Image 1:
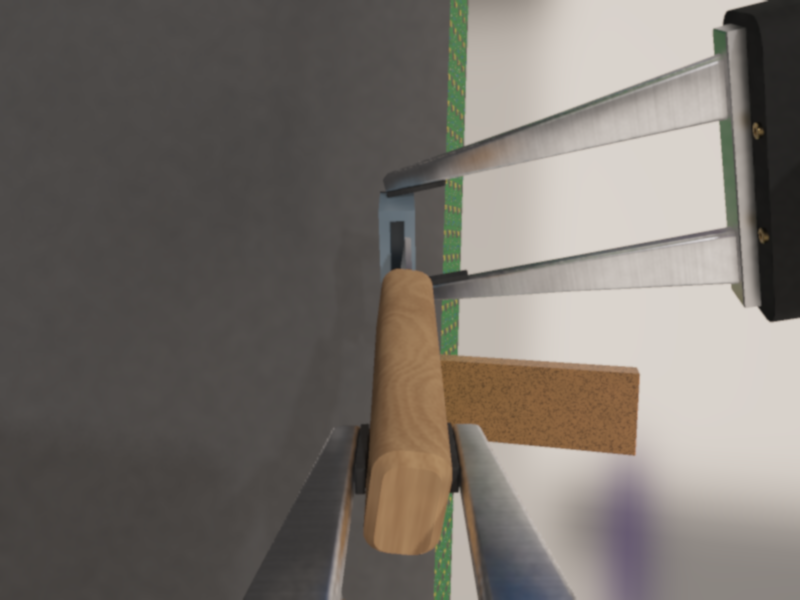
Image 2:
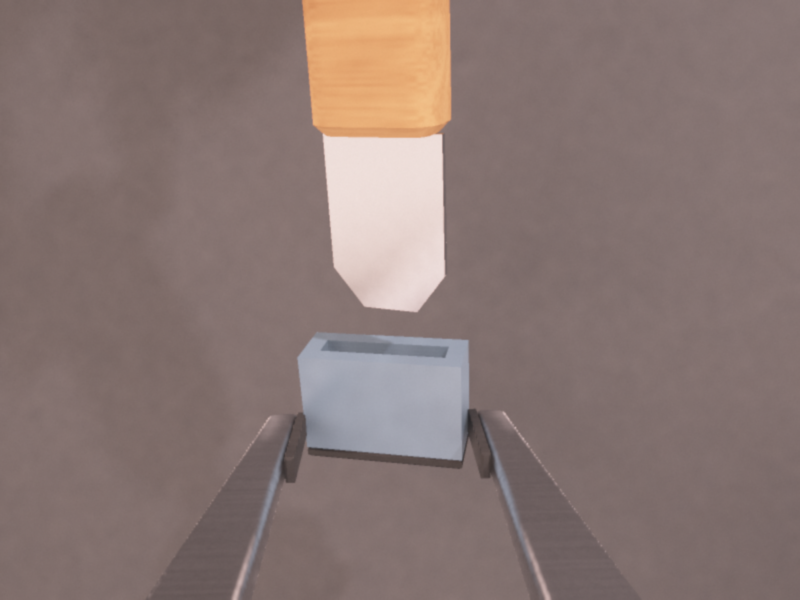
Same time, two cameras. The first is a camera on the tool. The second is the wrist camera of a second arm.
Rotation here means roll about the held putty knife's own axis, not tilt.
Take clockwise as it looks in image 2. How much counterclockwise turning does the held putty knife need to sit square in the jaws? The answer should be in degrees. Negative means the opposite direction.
8
